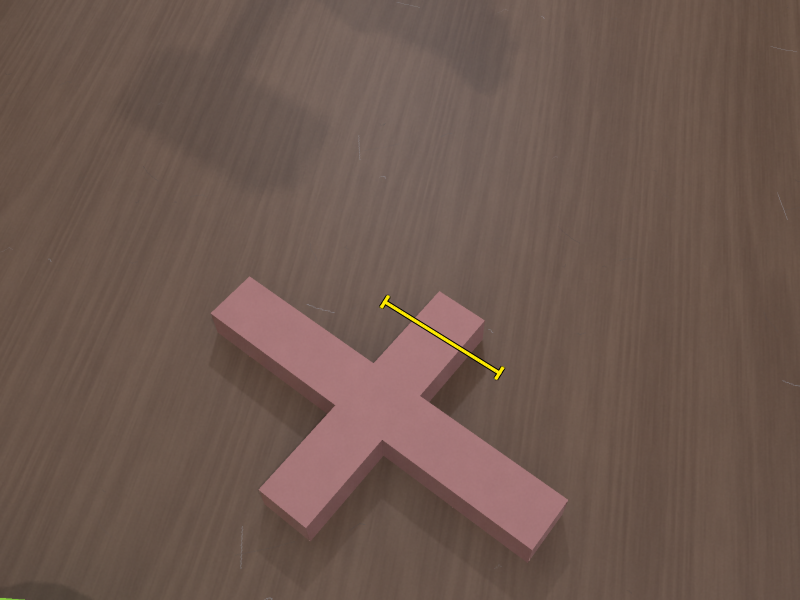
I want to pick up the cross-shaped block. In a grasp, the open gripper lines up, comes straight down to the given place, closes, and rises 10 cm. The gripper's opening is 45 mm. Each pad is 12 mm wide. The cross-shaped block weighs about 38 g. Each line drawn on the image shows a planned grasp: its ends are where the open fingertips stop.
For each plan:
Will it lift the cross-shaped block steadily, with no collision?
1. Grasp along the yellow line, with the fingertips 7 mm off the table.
Yes
